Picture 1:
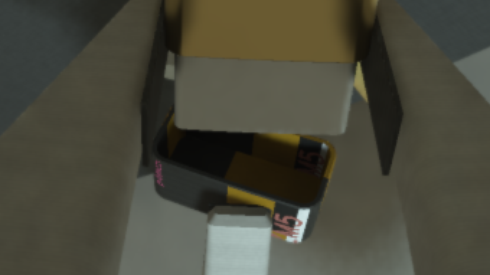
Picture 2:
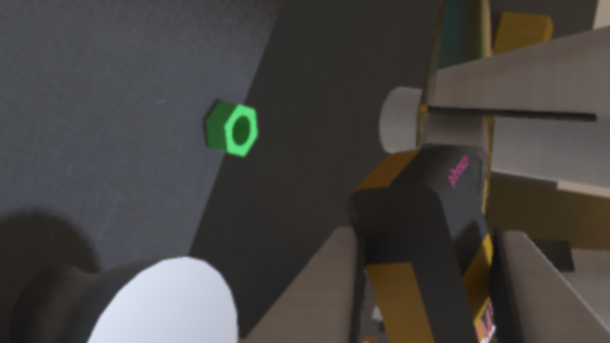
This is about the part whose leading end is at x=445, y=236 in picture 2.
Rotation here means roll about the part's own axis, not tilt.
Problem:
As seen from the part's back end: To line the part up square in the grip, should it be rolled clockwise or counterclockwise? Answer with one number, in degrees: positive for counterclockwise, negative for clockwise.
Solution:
-18
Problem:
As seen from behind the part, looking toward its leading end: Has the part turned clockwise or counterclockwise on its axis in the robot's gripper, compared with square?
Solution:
counterclockwise
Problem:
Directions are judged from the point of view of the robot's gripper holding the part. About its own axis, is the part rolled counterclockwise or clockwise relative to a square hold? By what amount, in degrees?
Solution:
18 degrees counterclockwise
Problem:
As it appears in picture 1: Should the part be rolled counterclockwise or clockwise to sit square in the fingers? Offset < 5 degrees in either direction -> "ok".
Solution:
counterclockwise
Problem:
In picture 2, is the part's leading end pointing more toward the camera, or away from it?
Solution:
away
